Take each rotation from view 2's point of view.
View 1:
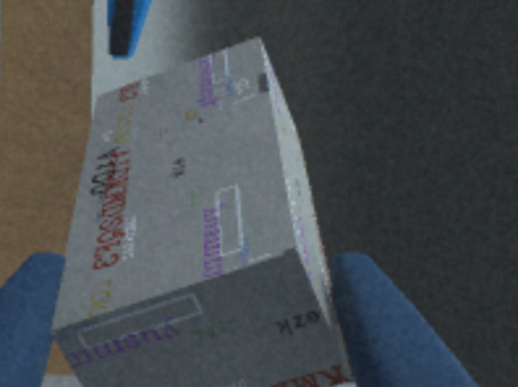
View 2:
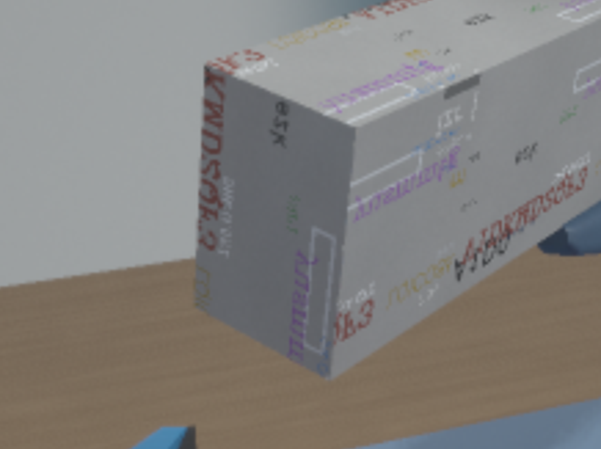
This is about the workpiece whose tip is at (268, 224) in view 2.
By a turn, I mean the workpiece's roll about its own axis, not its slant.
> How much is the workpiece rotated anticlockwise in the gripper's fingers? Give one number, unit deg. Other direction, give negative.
-21
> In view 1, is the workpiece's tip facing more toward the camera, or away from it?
away
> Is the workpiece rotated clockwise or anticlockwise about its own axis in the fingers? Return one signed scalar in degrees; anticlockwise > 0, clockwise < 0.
-21
